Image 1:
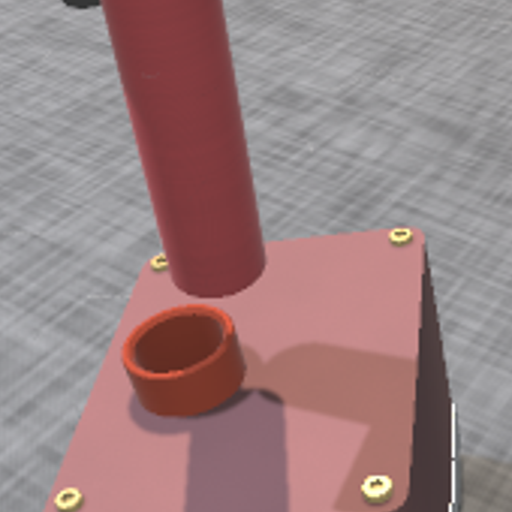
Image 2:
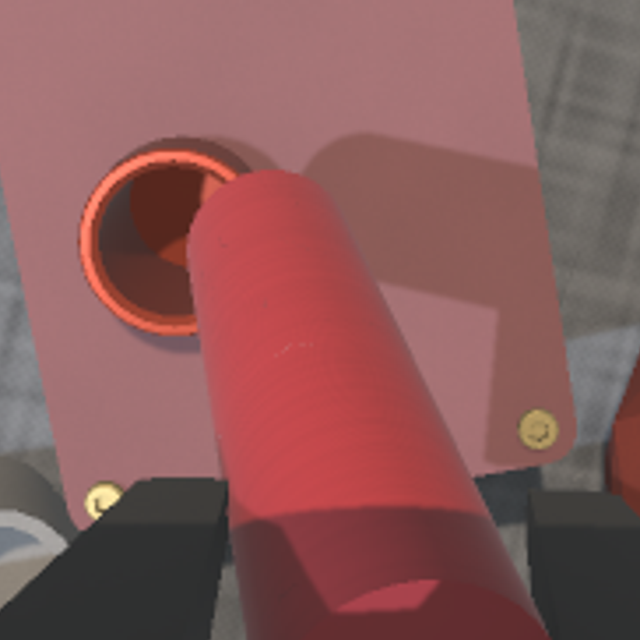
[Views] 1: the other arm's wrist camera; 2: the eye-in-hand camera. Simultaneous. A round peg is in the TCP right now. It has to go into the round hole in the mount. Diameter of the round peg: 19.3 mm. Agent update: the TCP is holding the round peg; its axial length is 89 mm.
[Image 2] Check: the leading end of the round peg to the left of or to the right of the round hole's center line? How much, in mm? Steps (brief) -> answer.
Tip at (269, 249), round hole at (173, 243)
Gap along the axis ≈ 17.2 mm
Pushed straight in, it lands at (276, 221)
Its miss has a component of 102.6 px to the right
Scale that way ≈ 7.79 px/mm
Offset = 102.6 / 7.79 = 13.2 mm
=> Right, 13.2 mm
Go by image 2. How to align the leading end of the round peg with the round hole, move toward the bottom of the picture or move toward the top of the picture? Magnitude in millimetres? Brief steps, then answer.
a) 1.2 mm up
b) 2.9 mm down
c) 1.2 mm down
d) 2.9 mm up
Tip at (269, 249), round hole at (173, 243)
Gap along the axis ≈ 17.2 mm
Pushed straight in, it lands at (276, 221)
Its miss has a component of 22.0 px toward the top of the picture
Scale that way ≈ 7.67 px/mm
Offset = 22.0 / 7.67 = 2.9 mm
=> b
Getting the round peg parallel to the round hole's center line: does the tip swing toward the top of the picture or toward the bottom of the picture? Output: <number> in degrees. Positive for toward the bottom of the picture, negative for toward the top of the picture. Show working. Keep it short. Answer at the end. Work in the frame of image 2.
Tip at (269, 249)
50 mm back along its center line: (329, 439)
If it were straight, that would be at (240, 371)
The difference has a component of 72.6 px toward the bottom of the picture
At about 11.34 px/mm, that's 72.6 / 11.34 = 6.4 mm
Its tail end leans asin(6.4 / 50) = 7° that way, so its tip points toward the top of the picture
=> 7
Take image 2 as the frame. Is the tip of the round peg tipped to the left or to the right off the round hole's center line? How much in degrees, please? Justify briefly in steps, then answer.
Tip at (269, 249)
50 mm back along its center line: (329, 439)
If it were straight, that would be at (240, 371)
The difference has a component of 88.0 px to the right
At about 11.69 px/mm, that's 88.0 / 11.69 = 7.5 mm
Its tail end leans asin(7.5 / 50) = 9° that way, so its tip points to the left
=> Left, 9°
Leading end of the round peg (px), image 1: (217, 263)
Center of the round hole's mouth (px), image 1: (176, 339)
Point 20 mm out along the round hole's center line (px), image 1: (149, 261)
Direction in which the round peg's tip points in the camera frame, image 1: [0.14, 0.70, 0.70]
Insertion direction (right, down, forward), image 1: [0.24, 0.79, 0.56]
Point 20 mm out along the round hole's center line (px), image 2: (154, 279)
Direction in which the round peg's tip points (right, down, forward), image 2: [-0.18, -0.27, 0.95]
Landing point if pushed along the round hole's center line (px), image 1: (238, 331)
